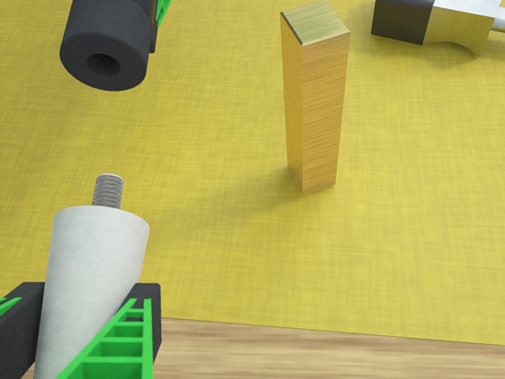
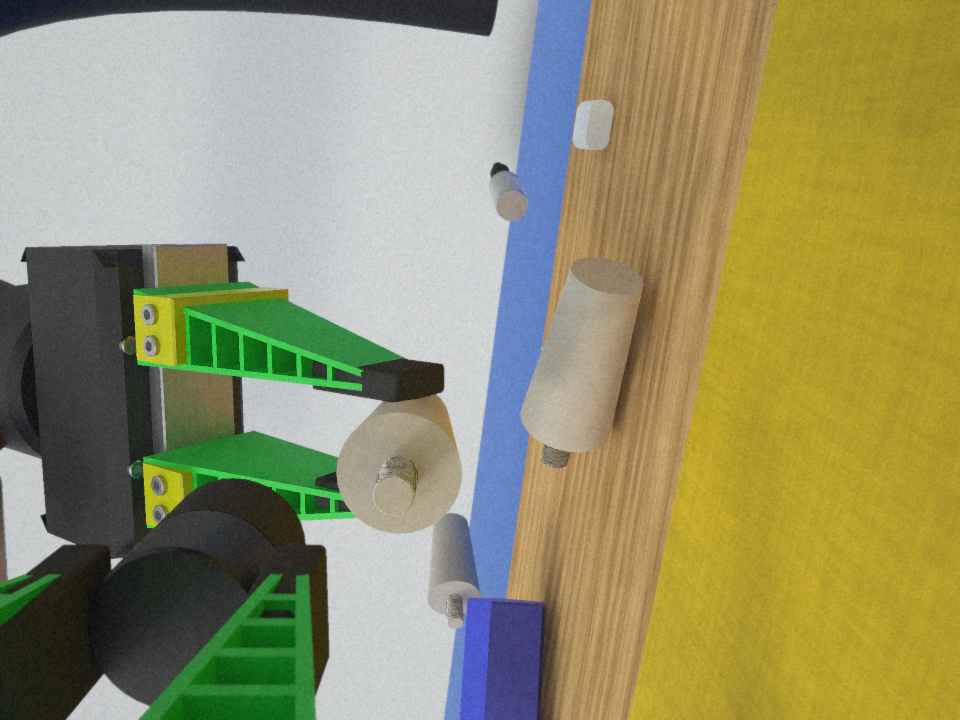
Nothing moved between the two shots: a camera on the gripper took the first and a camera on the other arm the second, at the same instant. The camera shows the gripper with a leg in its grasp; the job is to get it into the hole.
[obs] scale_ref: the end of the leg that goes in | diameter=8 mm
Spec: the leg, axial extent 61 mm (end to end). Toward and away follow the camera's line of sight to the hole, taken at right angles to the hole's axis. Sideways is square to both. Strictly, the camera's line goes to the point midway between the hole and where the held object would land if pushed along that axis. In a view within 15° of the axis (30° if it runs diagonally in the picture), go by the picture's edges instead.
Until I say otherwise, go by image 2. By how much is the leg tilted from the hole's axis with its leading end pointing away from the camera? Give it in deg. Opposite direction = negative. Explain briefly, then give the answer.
Leading end at (393, 496)
50 mm back along its center line: (410, 431)
If it were straight, that would be at (410, 431)
The difference has a component of 0.0 px toward the camera
At about 4.04 px/mm, that's 0.0 / 4.04 = 0.0 mm
Its back end leans asin(0.0 / 50) = 0° that way
Answer: 0

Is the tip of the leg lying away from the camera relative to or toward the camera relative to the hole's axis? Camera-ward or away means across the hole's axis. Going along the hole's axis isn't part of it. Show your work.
Image 2: leading end at (393, 496), hole at (236, 544)
Image 1: leading end at (110, 179), hole at (103, 65)
Let g be the gap along the axis, d the offset away from image 2's camera, and s the offset to the right in image 2
s ≈ 20.3 mm
In image 2 it looks 22.2 mm out along the axis: 0.43 g - 0.89 d + 0.15 s = 22.2
In image 1 it looks 30.8 mm out along the axis: 0.77 g - 0.48 d + 0.43 s = 30.8
Solving: g = 21.8 mm, d = -11.0 mm
Answer: toward
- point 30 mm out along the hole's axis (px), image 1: (84, 163)
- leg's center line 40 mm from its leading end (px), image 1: (87, 321)
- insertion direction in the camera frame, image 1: [0.00, -0.89, 0.46]
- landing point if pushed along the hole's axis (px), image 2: (381, 538)
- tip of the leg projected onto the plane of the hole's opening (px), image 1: (120, 117)
